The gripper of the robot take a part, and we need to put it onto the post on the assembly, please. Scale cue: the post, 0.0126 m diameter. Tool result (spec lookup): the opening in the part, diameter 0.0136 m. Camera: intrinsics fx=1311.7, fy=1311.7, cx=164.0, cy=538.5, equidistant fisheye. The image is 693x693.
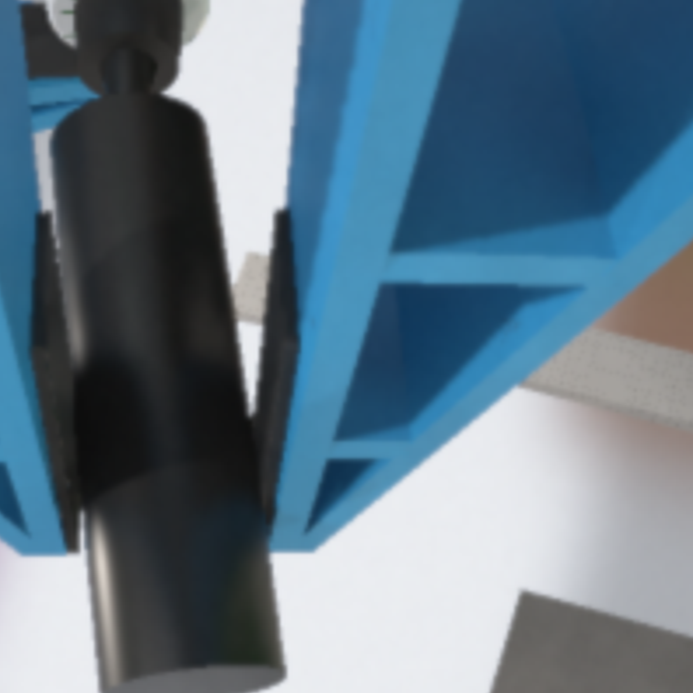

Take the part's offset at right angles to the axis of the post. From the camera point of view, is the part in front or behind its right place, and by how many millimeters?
In front, 1.9 mm

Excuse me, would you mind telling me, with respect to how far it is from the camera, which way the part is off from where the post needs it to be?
Too near the camera

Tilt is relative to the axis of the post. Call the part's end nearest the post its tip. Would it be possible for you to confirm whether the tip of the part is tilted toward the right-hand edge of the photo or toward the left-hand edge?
It is tilted toward the left-hand edge.

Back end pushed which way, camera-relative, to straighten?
Toward the camera.

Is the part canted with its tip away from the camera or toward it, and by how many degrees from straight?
Tip toward the camera, 6°

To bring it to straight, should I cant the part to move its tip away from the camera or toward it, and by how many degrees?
Tip away from the camera, 6°
